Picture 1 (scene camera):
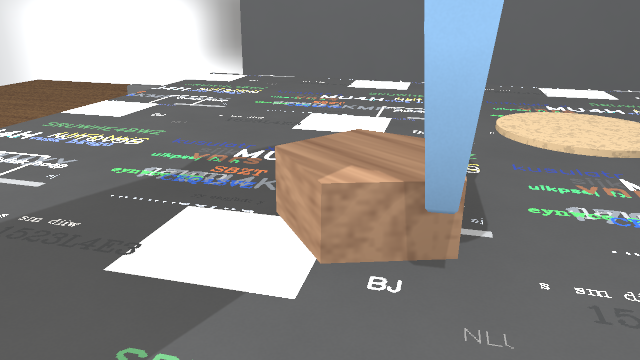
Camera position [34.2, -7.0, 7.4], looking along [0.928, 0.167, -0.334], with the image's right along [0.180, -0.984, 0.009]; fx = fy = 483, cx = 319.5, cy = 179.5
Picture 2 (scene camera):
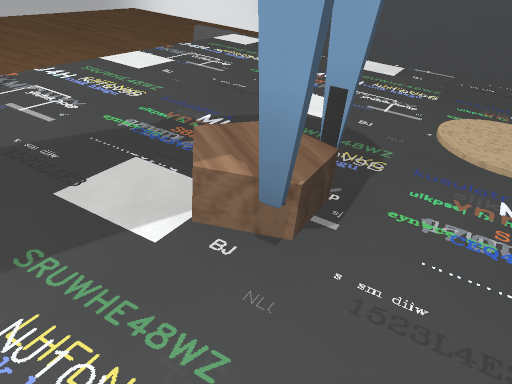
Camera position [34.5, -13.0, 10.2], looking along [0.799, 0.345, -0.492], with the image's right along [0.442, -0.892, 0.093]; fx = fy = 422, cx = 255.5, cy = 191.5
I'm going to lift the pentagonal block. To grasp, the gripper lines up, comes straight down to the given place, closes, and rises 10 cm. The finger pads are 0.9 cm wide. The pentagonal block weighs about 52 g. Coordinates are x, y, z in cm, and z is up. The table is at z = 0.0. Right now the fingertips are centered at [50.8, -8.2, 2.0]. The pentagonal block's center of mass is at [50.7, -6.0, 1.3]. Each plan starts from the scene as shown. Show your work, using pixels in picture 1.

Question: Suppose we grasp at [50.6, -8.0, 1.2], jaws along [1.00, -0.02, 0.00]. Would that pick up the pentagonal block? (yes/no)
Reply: Open fingertips: [433, 232] and [430, 169]
Their height above the table: 1.2 cm
Way in: clear.
The fingers overlap it by 1.4 cm from their tips.
Width at the pads: 5.2 cm
Once gripped, the pads press on it about 20° from head-on.
Weight: about 52 g
Center of mass: [373, 188], 2.1 cm horizontally from the middle of where it's gripped
The pads can hold that.
Answer: yes

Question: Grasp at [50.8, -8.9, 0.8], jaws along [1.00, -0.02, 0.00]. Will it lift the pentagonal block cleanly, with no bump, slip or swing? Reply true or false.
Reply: Open fingertips: [462, 246] and [451, 179]
Their height above the table: 0.8 cm
Way in: clear.
The fingers overlap it by 1.8 cm from their tips.
Width at the pads: 4.6 cm
Once gripped, the pads press on it about 20° from head-on.
Weight: about 52 g
Center of mass: [373, 188], 2.9 cm horizontally from the middle of where it's gripped
The pads can hold that.
Answer: true

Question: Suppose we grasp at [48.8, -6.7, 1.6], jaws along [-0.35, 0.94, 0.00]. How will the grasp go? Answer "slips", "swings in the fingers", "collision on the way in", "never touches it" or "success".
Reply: Open fingertips: [295, 208] and [480, 197]
Their height above the table: 1.6 cm
Way in: clear.
The fingers overlap it by 1.1 cm from their tips.
Width at the pads: 5.2 cm
Once gripped, the pads press on it about 20° from head-on.
Weight: about 52 g
Center of mass: [373, 188], 2.0 cm horizontally from the middle of where it's gripped
The pads can hold that.
Answer: success

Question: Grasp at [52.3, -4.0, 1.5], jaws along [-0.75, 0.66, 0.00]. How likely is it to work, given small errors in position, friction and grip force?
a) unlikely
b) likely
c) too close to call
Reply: Open fingertips: [261, 183] and [382, 154]
Their height above the table: 1.5 cm
Way in: clear.
The fingers overlap it by 1.2 cm from their tips.
Width at the pads: 4.9 cm
Once gripped, the pads press on it about 20° from head-on.
Weight: about 52 g
Center of mass: [373, 188], 2.6 cm horizontally from the middle of where it's gripped
The pads can hold that.
Answer: b
